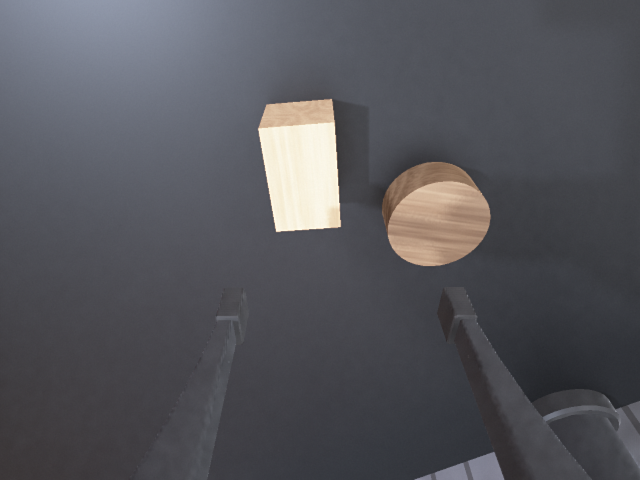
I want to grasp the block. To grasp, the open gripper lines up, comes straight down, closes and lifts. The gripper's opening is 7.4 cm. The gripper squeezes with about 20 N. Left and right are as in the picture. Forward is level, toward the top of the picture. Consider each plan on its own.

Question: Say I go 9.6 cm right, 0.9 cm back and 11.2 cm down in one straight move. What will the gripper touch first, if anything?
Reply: The cylinder

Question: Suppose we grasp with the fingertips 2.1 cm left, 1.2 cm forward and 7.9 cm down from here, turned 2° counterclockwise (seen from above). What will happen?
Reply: It's held firmly, and lifts cleanly.

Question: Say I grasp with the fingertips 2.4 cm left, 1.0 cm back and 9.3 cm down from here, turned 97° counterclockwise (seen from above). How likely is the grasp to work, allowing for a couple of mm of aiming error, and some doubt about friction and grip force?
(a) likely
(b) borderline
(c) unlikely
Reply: c

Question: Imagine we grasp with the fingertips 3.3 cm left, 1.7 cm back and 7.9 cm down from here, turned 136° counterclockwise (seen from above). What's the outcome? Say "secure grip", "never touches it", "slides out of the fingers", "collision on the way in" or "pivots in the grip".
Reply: slides out of the fingers

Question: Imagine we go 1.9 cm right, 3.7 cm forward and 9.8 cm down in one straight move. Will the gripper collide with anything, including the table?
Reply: Yes.

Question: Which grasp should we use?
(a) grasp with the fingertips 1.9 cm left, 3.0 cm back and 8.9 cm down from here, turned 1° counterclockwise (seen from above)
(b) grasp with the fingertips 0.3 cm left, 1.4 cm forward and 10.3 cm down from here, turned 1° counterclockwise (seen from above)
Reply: (b)

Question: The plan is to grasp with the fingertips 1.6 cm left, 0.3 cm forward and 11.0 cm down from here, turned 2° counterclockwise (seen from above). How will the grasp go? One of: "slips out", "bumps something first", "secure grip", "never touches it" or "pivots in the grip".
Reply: secure grip

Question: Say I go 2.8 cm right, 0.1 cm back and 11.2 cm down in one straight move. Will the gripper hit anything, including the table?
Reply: Yes.

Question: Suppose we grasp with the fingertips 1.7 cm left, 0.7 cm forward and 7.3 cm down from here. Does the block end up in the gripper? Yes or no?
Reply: No

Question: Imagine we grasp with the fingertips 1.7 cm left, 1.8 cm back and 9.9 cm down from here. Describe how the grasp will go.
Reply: It's held firmly, and lifts cleanly.

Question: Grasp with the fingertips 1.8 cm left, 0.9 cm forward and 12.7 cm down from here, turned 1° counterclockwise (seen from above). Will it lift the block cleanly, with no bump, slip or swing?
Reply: No.
